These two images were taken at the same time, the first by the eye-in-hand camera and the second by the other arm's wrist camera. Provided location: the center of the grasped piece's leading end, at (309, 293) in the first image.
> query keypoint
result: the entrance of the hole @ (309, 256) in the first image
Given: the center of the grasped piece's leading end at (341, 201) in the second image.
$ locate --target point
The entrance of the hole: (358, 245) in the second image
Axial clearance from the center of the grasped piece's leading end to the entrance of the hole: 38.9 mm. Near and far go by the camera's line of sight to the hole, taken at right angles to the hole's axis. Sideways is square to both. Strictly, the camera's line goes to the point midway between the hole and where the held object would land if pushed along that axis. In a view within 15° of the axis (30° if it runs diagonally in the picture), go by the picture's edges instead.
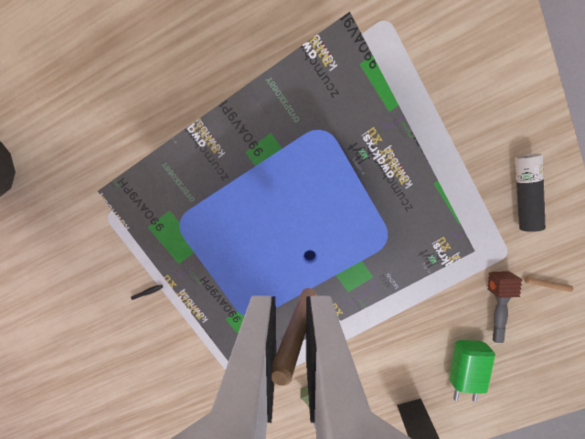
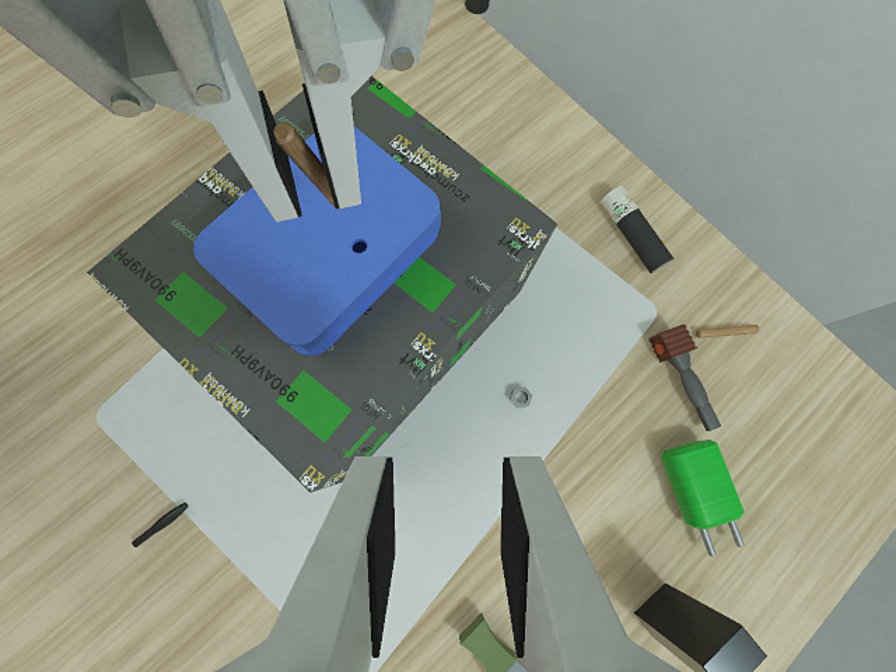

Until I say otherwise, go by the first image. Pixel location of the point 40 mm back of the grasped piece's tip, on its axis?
(283, 367)

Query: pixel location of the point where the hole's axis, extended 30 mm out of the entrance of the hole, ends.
(311, 281)

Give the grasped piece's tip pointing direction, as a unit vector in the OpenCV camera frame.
[0.24, -0.28, 0.93]

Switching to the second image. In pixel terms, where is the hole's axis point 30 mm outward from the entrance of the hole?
(347, 210)

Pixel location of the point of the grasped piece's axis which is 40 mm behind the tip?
(288, 139)

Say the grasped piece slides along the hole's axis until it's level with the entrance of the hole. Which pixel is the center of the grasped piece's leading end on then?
(357, 248)

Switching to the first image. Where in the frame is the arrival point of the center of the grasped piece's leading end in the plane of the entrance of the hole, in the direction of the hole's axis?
(308, 258)

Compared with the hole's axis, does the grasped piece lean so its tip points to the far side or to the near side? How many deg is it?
Near side, 2 deg

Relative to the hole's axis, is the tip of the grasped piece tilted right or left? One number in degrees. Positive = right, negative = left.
11

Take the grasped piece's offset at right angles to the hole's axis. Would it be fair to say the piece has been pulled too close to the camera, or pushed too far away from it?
pushed

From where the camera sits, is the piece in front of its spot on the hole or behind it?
behind
